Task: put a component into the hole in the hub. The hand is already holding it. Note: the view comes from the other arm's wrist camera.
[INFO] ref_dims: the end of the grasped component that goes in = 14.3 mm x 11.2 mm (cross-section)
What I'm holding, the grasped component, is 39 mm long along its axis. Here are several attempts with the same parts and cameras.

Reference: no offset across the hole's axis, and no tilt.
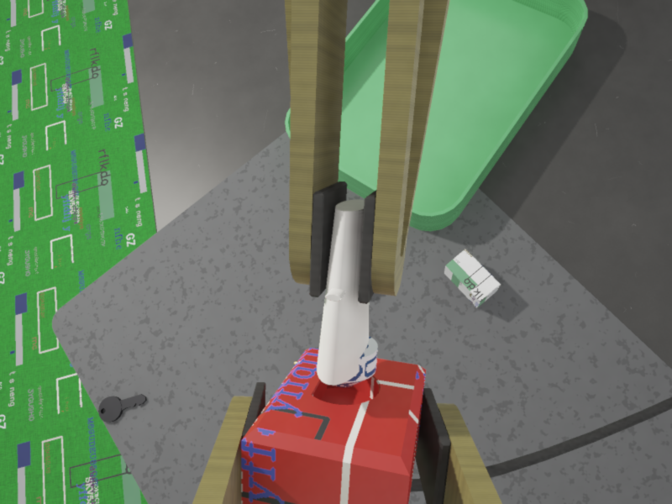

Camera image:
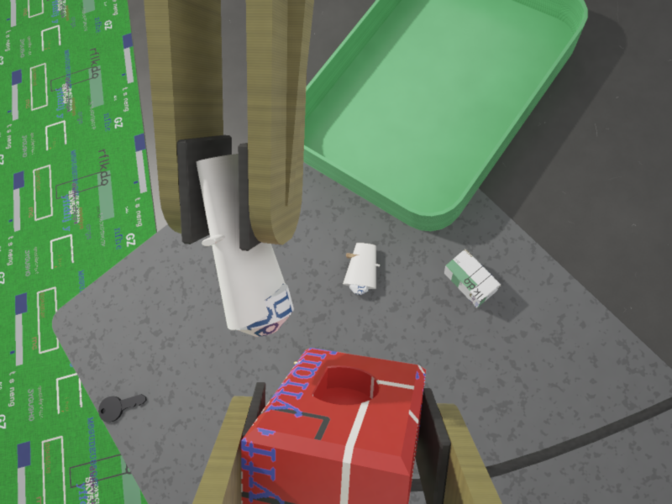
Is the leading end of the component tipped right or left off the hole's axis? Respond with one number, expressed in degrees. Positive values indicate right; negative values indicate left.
15.7
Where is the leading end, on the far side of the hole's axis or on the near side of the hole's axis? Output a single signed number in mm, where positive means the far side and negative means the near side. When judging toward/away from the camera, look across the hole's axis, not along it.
4.8
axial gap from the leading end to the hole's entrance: 10.1 mm

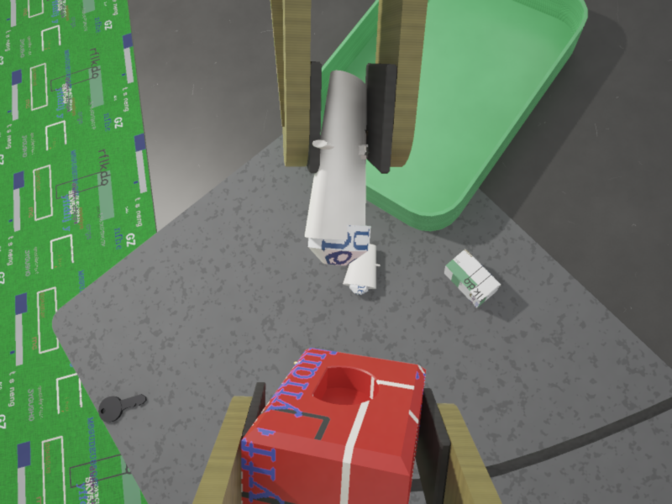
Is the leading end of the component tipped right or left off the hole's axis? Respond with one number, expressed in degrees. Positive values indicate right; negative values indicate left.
-1.4
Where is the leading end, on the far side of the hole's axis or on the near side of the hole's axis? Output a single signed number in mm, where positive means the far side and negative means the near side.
5.3
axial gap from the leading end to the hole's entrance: 26.2 mm

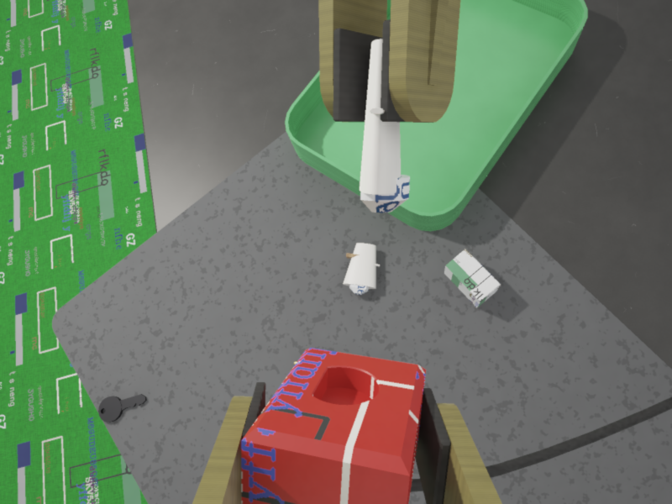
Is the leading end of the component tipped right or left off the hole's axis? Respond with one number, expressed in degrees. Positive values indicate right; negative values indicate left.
2.3
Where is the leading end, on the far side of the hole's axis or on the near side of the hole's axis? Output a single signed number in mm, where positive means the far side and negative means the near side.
25.6
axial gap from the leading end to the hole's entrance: 34.9 mm

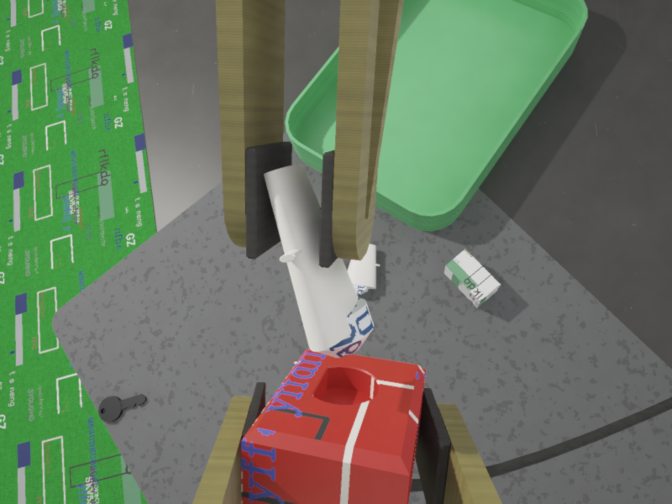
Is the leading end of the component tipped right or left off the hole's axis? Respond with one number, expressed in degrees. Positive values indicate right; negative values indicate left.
21.3
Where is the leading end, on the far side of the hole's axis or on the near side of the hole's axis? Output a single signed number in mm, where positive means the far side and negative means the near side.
-4.8
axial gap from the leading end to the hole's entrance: 10.5 mm

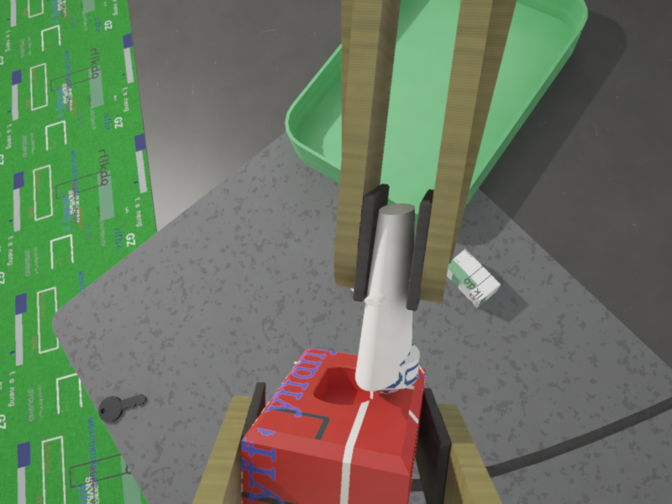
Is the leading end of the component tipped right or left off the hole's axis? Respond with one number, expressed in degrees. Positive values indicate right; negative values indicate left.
0.0
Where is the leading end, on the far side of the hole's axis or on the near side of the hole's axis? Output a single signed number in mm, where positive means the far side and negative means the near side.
-1.3
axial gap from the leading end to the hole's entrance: 1.0 mm

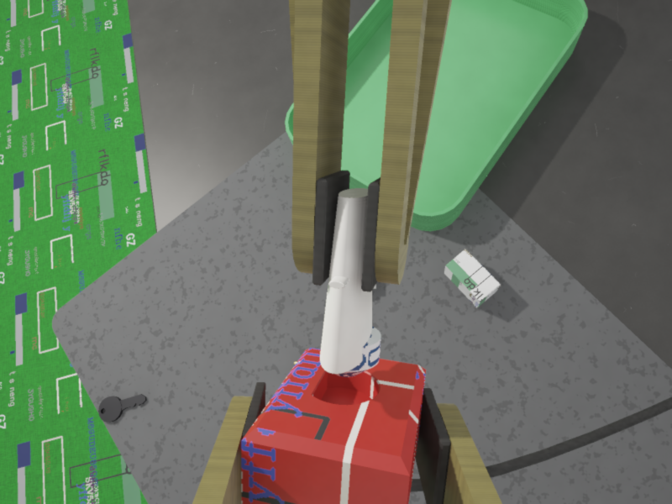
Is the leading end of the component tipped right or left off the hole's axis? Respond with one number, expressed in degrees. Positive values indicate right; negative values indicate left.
0.1
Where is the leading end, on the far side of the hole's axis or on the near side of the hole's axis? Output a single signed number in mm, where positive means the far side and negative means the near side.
-0.1
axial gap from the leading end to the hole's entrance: 3.5 mm

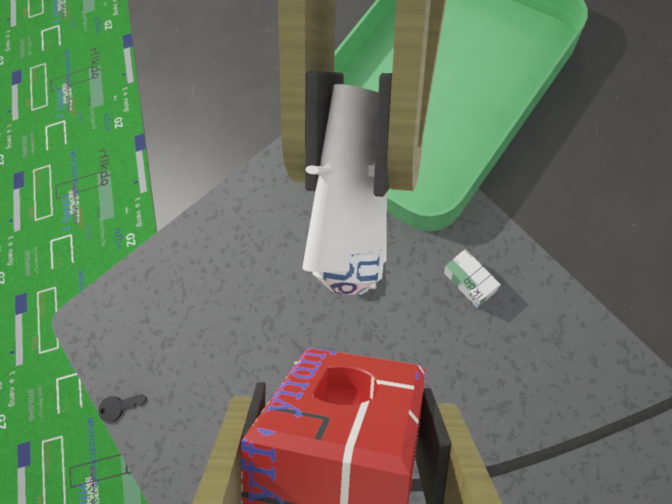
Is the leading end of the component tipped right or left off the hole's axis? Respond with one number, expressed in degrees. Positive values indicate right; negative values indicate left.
-1.3
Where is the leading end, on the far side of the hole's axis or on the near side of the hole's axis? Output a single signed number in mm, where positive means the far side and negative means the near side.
-3.1
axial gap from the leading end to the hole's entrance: 23.0 mm
